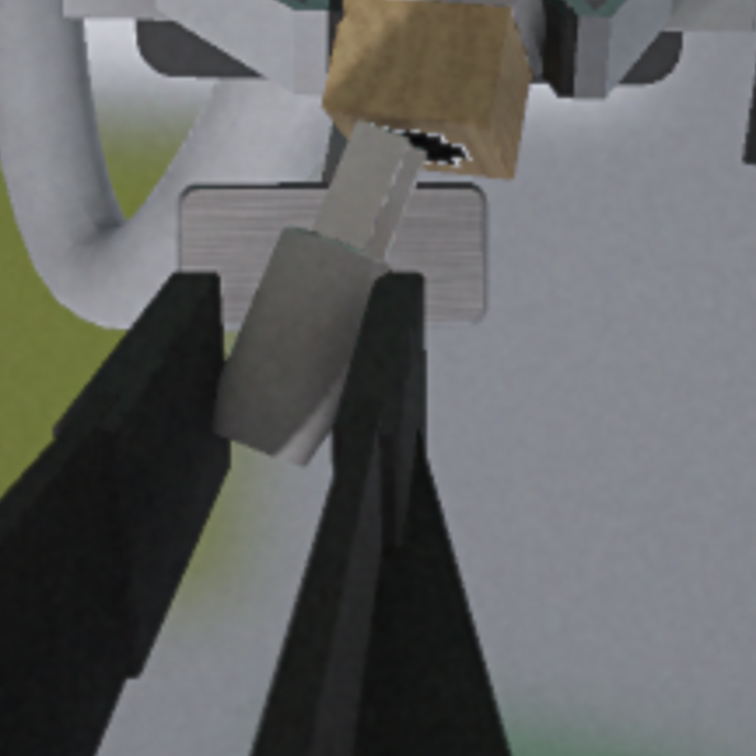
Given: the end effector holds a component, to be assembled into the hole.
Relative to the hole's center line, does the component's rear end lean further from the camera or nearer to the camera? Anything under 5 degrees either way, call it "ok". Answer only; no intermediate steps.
ok
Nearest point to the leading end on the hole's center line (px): (418, 164)
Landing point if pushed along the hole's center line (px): (388, 122)
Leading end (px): (385, 140)
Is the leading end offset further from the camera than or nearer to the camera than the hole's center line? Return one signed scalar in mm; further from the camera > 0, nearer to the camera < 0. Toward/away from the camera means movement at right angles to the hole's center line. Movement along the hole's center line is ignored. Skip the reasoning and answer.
-8
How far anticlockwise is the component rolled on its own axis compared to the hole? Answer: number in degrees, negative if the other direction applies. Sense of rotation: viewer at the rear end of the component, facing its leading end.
-13
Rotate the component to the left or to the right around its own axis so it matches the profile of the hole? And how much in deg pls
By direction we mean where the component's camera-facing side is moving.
13 degrees left
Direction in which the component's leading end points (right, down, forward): [0.36, -0.91, 0.22]
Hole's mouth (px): (421, 147)
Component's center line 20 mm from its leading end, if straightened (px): (353, 295)
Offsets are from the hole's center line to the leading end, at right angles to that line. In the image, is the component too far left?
Yes
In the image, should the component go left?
No
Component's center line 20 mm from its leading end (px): (324, 288)
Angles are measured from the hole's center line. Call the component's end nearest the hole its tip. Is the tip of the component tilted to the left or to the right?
The tip is tilted to the right.
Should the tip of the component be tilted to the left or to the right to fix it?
The tip should be tilted to the left.
